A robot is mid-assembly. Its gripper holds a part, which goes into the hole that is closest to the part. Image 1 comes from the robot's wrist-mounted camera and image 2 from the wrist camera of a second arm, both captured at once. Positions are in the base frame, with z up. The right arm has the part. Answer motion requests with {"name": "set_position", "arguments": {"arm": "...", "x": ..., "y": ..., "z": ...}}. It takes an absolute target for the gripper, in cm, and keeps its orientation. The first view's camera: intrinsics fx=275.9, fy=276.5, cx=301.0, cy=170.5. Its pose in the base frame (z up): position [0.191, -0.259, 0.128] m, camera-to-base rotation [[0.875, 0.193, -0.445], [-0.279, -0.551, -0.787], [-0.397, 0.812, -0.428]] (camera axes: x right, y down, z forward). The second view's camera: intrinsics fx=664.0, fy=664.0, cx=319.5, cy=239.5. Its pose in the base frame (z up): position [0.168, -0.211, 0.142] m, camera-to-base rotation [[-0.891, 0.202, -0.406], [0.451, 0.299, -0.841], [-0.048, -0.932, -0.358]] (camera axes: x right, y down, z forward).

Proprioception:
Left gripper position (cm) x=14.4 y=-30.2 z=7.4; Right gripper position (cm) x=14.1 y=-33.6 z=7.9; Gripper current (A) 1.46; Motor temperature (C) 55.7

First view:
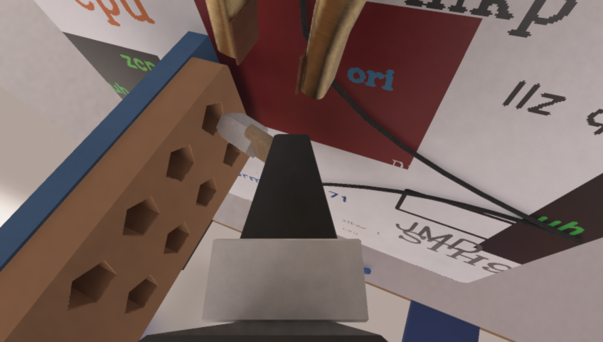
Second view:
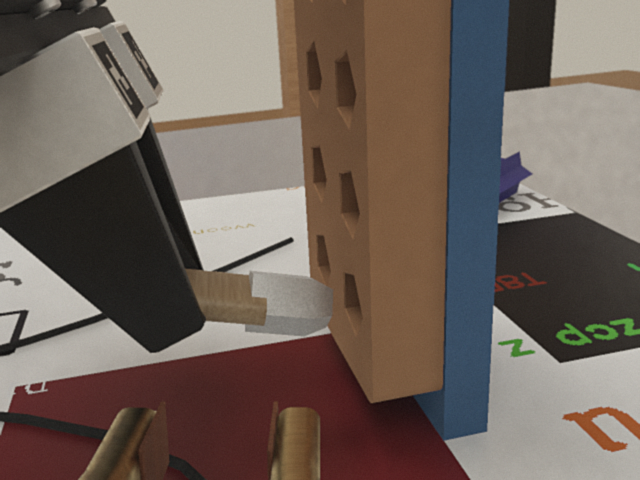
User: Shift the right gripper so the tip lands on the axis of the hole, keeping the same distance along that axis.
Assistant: {"name": "set_position", "arguments": {"arm": "right", "x": 14.1, "y": -33.6, "z": 7.9}}
